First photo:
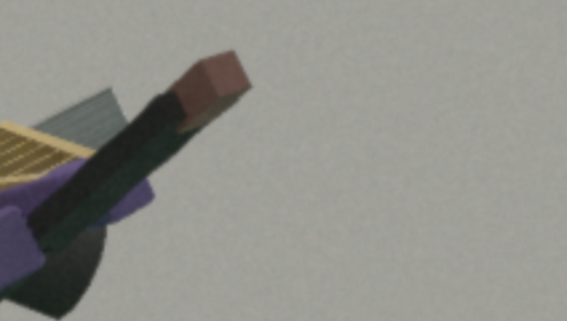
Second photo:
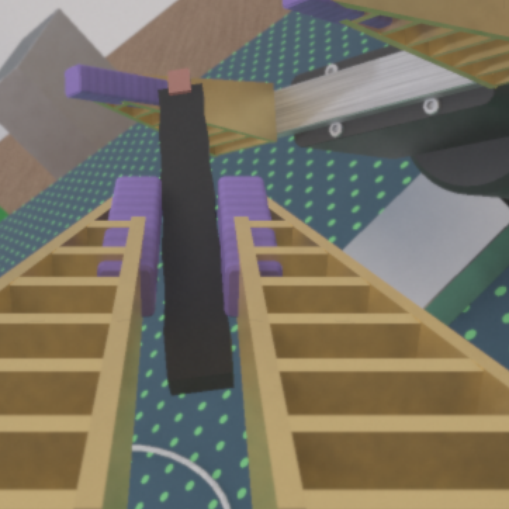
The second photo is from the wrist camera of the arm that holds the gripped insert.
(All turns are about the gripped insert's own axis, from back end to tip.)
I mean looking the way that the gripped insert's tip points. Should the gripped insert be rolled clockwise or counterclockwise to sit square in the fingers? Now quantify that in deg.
Clockwise, 8.3°
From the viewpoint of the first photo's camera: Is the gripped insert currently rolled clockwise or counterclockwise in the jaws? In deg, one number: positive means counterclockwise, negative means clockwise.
-8.3
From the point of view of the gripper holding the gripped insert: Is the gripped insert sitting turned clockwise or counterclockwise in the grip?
Counterclockwise
